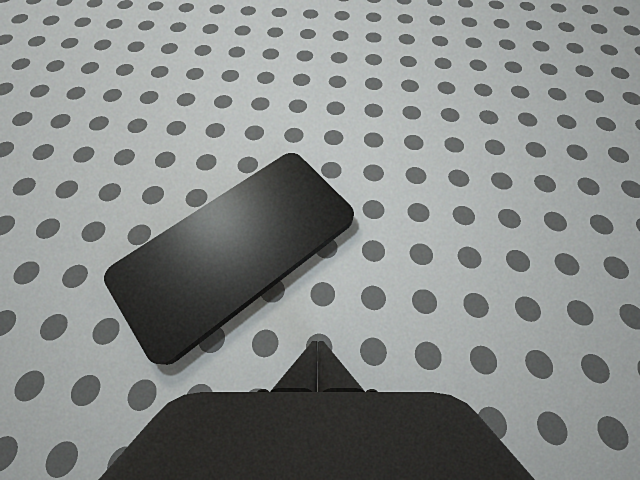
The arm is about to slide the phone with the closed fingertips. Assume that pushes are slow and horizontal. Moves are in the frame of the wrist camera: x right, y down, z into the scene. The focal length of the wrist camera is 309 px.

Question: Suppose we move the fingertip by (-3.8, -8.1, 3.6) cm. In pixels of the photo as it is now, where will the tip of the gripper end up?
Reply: (261, 209)

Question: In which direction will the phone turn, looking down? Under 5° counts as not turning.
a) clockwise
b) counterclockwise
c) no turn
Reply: b
